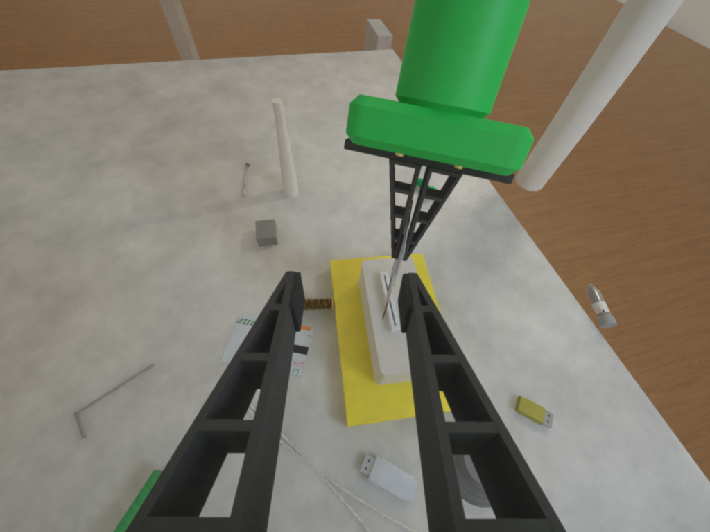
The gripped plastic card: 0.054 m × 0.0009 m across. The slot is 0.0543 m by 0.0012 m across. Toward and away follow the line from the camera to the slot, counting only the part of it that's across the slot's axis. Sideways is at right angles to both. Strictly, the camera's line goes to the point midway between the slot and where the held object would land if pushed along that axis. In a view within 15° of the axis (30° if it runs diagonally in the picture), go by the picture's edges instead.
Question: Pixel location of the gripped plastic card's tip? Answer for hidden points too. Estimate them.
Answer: [387, 293]

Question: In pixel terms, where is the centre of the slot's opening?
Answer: [389, 298]

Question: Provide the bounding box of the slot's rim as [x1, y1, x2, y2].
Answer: [383, 275, 395, 324]

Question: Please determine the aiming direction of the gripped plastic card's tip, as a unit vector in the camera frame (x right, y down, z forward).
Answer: [-0.08, 0.62, 0.78]

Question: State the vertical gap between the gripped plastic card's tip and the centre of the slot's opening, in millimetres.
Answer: 17 mm

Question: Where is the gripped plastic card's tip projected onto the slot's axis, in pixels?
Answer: [392, 290]

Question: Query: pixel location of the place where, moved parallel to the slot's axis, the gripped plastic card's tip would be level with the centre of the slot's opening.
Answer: [384, 302]

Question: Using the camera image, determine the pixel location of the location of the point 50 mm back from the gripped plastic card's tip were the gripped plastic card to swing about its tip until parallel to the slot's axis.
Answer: [397, 263]

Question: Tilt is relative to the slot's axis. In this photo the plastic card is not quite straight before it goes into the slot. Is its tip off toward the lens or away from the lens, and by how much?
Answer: Toward the lens, 6°

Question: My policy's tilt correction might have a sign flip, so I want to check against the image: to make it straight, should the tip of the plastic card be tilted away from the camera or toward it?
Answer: The tip should be tilted away from the camera.

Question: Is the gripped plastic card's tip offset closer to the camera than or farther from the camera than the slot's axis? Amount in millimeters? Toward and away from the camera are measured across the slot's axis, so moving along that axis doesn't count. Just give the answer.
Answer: Closer, 5 mm

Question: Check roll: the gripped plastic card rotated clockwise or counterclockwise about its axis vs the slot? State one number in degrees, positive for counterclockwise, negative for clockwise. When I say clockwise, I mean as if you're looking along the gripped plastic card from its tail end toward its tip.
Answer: -21

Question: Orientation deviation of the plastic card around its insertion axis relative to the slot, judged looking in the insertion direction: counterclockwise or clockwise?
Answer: clockwise

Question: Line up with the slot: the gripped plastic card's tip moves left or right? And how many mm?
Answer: Right, 3 mm

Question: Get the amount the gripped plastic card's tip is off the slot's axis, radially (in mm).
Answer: 6 mm
